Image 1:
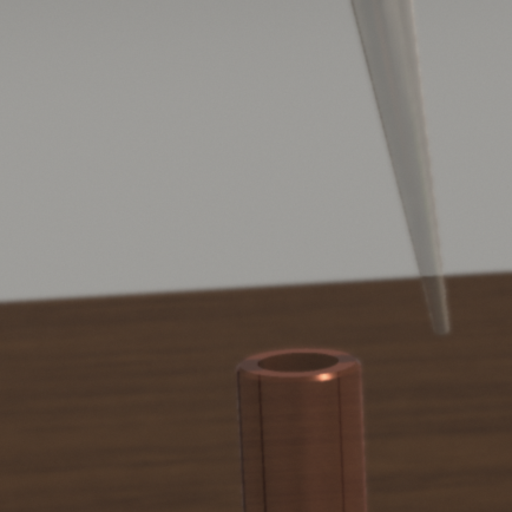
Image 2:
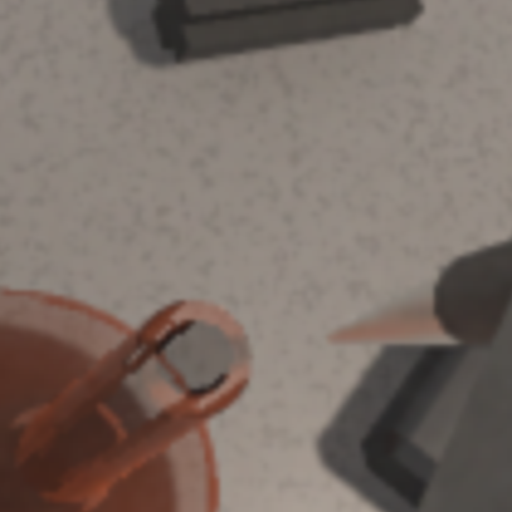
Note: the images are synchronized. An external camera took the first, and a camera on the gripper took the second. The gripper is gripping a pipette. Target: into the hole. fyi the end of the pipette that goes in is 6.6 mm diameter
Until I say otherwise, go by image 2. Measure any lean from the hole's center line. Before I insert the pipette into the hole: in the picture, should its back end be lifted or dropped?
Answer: Lifted

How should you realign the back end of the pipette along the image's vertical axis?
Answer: Tilt it up

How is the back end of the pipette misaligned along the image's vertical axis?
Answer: Tilted down

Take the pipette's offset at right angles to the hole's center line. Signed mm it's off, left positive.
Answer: -12.2 mm

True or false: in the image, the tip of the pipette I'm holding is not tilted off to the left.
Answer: True

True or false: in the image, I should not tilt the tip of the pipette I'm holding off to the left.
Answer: False

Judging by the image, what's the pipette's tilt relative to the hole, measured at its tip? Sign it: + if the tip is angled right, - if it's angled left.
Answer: 6°

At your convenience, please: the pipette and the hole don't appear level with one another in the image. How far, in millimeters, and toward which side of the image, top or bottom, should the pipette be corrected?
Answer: Toward the bottom, 3.6 mm

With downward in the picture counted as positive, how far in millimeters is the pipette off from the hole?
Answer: -3.6 mm

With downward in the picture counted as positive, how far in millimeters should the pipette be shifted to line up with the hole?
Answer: +3.6 mm
